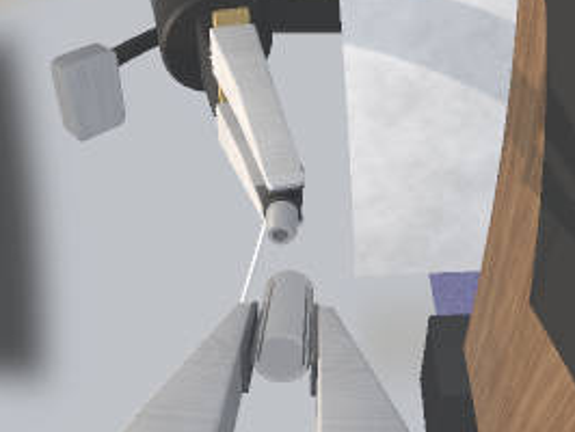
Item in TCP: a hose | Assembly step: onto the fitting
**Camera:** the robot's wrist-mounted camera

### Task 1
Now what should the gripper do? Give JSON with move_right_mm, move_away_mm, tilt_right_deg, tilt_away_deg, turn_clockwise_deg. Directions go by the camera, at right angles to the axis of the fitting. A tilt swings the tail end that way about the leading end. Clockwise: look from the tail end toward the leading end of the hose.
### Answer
{"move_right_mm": -4.5, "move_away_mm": -0.1, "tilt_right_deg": 2, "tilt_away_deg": 21, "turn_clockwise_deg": 0}
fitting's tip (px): [280, 235]
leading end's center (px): [289, 292]
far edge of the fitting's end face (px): [279, 244]
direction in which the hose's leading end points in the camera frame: [0.06, -0.43, 0.90]
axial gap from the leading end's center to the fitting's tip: 28.1 mm
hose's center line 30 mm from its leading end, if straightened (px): [285, 366]
